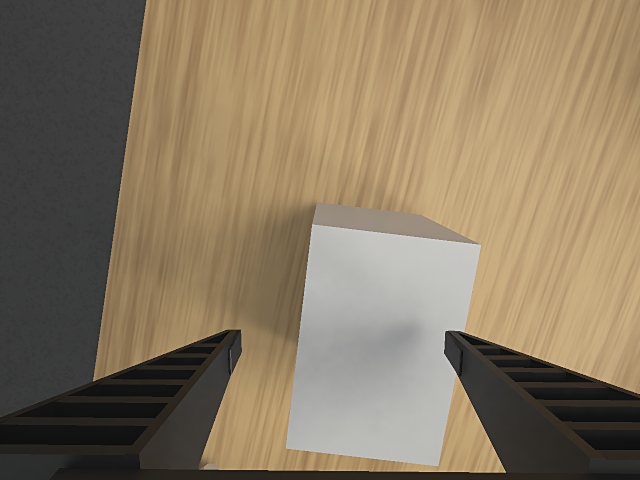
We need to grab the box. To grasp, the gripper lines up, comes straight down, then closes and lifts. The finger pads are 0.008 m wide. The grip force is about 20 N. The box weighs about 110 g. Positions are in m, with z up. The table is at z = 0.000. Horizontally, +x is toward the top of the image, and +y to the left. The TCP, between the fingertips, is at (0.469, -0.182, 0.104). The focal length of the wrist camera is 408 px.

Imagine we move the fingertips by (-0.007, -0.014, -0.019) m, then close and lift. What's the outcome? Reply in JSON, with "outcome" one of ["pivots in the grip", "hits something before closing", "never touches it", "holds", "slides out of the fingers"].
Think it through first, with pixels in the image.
Open fingertips: (291, 338) and (467, 339)
Their height above the table: 0.085 m
Way in: clear.
The fingers overlap it by 0.004 m from their tips.
Width at the pads: 0.058 m
Once gripped, the pads press on it about 5° from head-on.
Weight: about 110 g
Center of mass: (366, 309), 0.004 m horizontally from the middle of where it's gripped
The pads can hold that.
Answer: {"outcome": "holds"}
